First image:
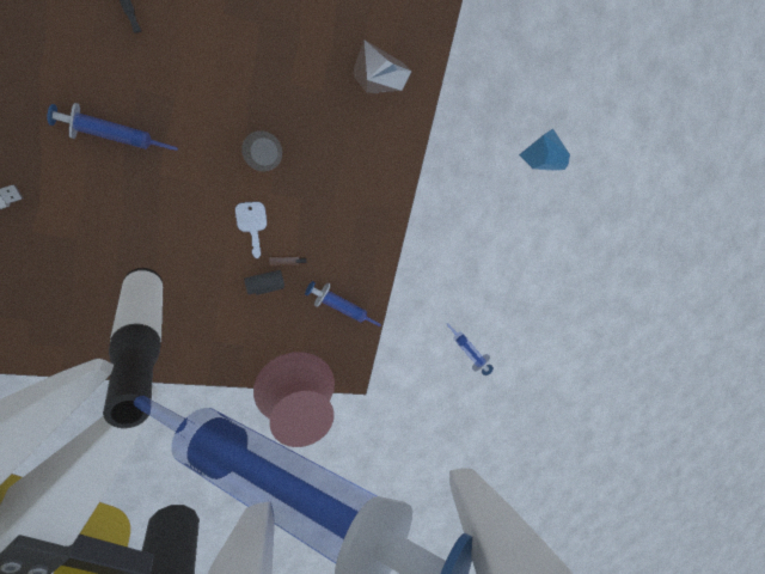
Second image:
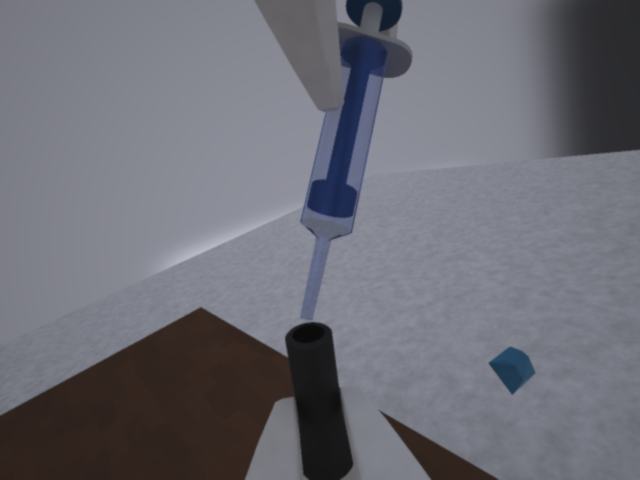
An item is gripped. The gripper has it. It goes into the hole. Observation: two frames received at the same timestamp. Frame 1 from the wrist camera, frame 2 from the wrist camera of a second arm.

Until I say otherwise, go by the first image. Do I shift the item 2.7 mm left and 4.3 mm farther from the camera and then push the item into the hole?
Not yet. Tilt the item's back end 33° left and 12° farther from the camera, pivoting on its tip. Then make that move, and slide it straight in.

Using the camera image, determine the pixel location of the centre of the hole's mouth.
(127, 412)

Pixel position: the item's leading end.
(140, 401)

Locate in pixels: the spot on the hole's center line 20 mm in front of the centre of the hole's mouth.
(120, 465)

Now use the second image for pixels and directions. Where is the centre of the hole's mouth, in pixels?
(308, 333)

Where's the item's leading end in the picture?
(306, 319)

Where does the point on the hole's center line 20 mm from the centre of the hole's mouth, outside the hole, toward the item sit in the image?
(296, 254)

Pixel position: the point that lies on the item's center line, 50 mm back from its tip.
(346, 135)

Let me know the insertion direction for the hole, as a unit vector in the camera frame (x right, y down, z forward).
[0.12, 0.95, 0.30]

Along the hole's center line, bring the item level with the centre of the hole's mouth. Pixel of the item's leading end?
(306, 323)

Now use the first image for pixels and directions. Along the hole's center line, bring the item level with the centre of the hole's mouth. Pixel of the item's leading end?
(140, 399)
